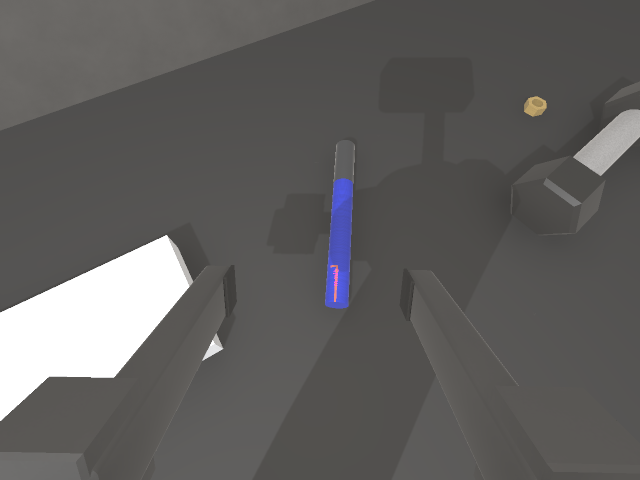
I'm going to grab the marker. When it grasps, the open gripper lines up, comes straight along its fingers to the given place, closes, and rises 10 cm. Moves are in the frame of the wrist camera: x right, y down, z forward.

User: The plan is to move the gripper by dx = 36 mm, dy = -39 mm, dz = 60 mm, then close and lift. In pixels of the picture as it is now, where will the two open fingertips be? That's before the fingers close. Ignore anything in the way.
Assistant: (309, 217) and (432, 220)

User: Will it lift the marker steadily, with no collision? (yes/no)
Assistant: no

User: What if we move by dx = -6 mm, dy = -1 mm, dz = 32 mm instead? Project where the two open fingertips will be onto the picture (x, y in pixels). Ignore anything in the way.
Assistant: (239, 274) and (378, 277)

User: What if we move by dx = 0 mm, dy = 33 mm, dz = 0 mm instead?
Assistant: (235, 347) and (401, 350)

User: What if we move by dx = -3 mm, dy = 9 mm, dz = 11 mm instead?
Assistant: (234, 298) and (390, 301)
